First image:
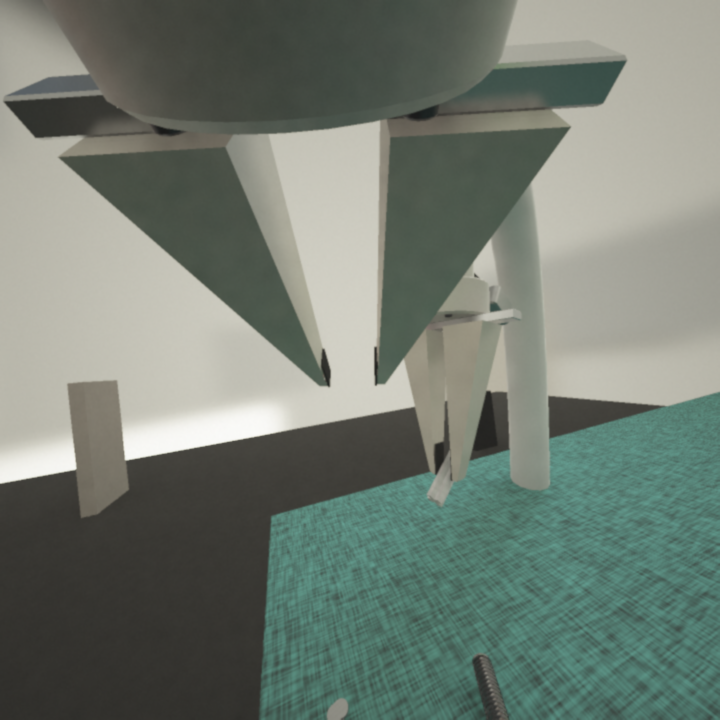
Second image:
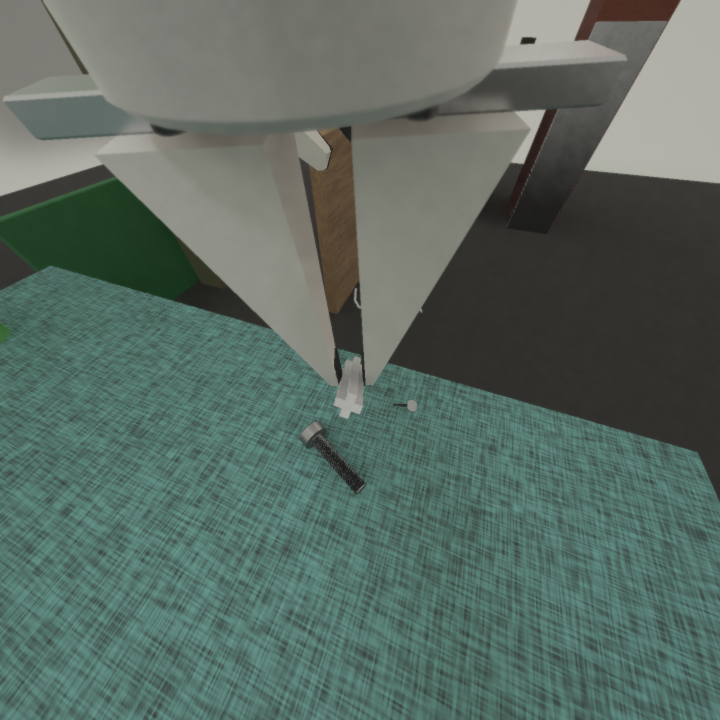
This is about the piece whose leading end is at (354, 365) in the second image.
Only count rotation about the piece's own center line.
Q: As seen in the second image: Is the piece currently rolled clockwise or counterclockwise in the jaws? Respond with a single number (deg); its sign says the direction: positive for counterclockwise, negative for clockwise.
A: -22

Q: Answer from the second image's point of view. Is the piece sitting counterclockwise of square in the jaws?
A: no
